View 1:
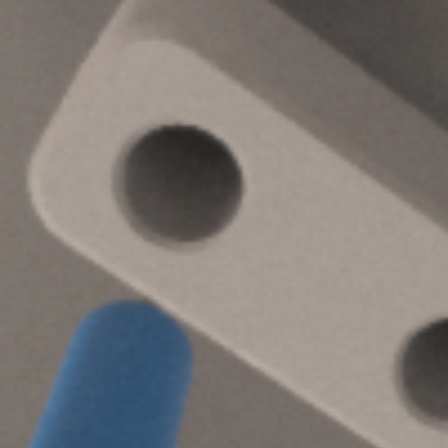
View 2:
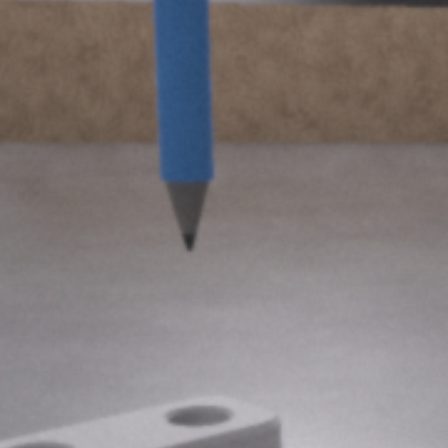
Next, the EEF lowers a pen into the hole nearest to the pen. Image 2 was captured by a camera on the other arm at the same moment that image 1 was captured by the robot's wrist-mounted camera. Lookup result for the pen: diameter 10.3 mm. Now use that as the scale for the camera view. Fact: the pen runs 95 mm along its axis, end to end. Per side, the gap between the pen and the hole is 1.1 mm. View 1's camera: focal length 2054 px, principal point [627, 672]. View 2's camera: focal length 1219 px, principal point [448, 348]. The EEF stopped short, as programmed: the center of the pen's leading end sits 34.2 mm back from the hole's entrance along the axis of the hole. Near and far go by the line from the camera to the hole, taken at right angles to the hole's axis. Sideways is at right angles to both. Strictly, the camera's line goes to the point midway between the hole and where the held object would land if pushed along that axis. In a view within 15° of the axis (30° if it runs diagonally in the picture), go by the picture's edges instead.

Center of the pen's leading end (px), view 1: [149, 302]
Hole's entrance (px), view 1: [182, 186]
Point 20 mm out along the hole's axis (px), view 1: [164, 245]
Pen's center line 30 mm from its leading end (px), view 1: [109, 431]
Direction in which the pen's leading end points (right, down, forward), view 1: [-0.10, -0.49, 0.87]
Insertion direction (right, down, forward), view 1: [-0.10, -0.49, 0.87]
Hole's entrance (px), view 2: [199, 415]
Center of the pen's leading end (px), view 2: [189, 250]
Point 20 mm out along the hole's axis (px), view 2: [195, 320]
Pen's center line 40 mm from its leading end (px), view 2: [182, 42]
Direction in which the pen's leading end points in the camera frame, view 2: [-0.02, 0.97, 0.24]
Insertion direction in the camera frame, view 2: [-0.02, 0.97, 0.24]
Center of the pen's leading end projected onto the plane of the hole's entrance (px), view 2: [195, 415]
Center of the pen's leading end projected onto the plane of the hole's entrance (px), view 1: [182, 194]
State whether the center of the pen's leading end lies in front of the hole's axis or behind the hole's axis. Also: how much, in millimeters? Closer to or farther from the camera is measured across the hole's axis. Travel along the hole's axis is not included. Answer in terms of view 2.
Behind, 0.3 mm
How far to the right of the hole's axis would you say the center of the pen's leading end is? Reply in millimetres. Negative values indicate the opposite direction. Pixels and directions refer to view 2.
-0.8
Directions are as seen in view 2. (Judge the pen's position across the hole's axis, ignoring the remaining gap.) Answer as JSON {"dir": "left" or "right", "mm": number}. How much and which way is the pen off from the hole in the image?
{"dir": "left", "mm": 0.8}
